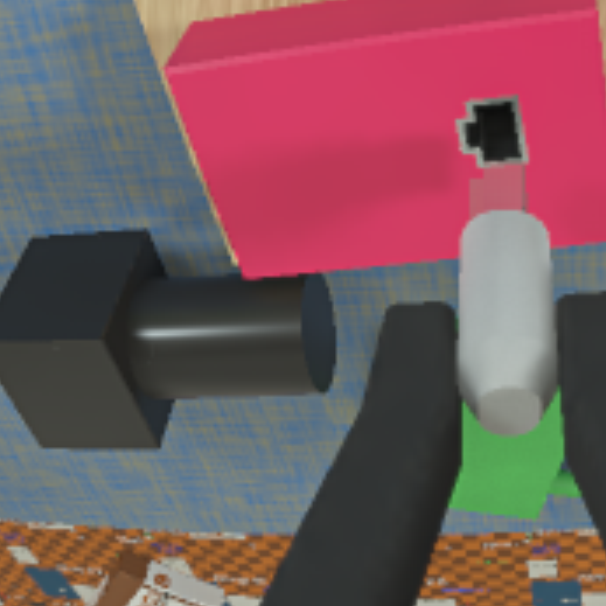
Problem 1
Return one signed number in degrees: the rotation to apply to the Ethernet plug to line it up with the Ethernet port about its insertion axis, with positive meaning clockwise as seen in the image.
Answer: -10
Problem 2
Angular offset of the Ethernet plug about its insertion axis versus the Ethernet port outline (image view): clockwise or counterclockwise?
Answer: clockwise
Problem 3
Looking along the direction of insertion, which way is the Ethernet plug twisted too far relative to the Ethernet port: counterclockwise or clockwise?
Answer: clockwise
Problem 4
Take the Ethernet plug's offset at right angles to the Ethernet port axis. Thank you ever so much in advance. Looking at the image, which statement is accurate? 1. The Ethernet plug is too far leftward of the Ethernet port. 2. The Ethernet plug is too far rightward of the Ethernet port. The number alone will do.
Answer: 2
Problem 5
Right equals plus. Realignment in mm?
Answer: -1.3 mm
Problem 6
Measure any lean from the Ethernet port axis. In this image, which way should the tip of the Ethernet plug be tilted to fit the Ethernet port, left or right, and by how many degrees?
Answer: Right, 2 degrees
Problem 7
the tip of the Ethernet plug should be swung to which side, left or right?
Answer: right
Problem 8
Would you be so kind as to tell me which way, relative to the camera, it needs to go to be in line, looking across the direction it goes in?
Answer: Toward the camera
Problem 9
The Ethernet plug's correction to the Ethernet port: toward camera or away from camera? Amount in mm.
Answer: Toward camera, 3.7 mm.
